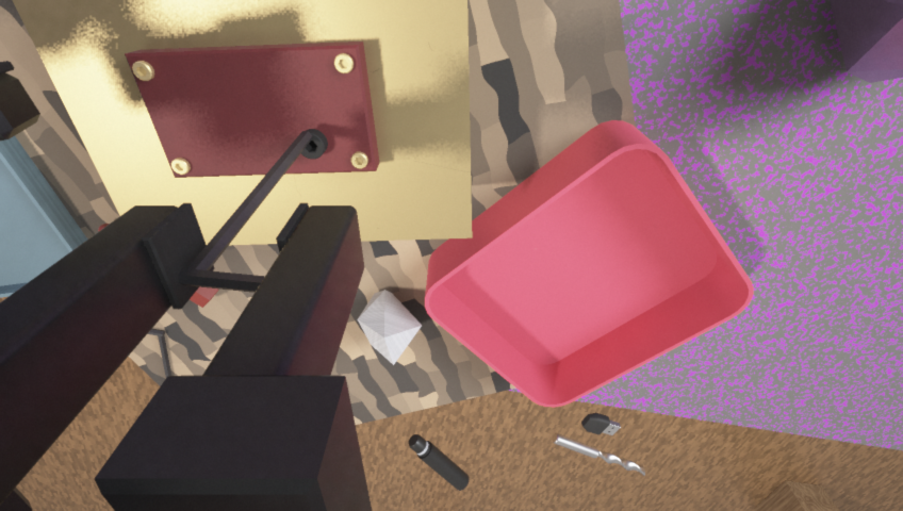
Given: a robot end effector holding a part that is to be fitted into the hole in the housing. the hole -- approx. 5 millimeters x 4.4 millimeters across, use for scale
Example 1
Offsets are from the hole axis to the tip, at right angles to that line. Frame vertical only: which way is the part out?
Toward the top

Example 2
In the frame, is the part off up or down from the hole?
up

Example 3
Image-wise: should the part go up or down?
Down

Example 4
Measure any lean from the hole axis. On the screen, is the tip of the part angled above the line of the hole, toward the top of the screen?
Yes

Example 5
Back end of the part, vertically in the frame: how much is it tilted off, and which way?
10°, down

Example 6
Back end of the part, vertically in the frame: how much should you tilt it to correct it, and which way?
10°, up

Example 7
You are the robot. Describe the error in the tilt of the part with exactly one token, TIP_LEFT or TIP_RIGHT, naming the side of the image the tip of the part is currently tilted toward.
TIP_RIGHT

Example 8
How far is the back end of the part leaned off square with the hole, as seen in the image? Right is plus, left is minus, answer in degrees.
-8°
